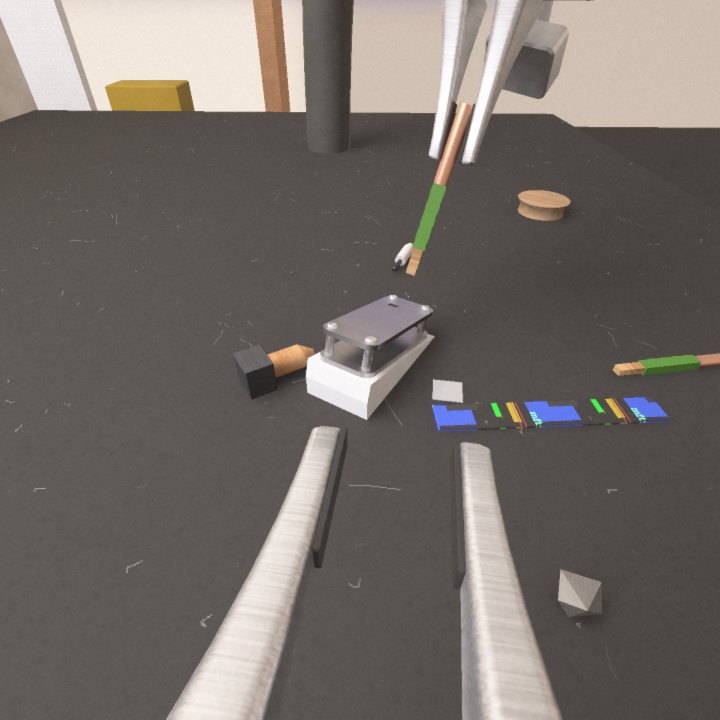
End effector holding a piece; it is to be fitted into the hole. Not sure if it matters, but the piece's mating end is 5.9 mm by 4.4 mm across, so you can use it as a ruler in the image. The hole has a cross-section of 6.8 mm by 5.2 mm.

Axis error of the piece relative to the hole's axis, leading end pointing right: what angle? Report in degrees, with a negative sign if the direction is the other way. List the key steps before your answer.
Leading end at (410, 273)
50 mm back along its center line: (437, 194)
If it were straight, that would be at (427, 191)
The difference has a component of 10.3 px right
At about 1.7 px/mm, that's 10.3 / 1.7 = 6.1 mm
Its back end leans asin(6.1 / 50) = 7° that way, so its leading end points left
=> -7
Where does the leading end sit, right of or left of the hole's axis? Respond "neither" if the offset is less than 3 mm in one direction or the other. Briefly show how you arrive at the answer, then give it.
Leading end at (410, 273), hole at (393, 305)
Gap along the axis ≈ 23.1 mm
Pushed straight in, it lands at (403, 306)
Its miss has a component of 10.6 px right
Scale that way ≈ 1.5 px/mm
Offset = 10.6 / 1.5 = 7.1 mm
=> right
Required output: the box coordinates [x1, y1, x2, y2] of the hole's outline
[387, 303, 399, 307]
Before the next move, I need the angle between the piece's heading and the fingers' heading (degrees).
10 deg
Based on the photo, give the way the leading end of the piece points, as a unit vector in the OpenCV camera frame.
[-0.25, 0.83, 0.50]
